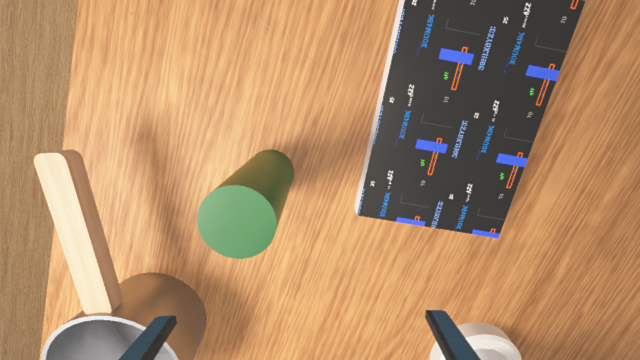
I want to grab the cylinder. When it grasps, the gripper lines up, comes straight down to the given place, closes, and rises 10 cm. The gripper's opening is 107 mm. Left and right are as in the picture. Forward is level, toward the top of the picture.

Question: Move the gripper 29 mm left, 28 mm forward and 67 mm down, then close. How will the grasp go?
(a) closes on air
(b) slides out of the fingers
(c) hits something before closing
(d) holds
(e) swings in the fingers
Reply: d

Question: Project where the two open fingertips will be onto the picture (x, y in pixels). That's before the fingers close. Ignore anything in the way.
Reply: [174, 203] and [345, 199]

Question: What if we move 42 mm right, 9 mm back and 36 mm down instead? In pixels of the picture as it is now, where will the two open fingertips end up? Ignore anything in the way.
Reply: [283, 285] and [475, 280]
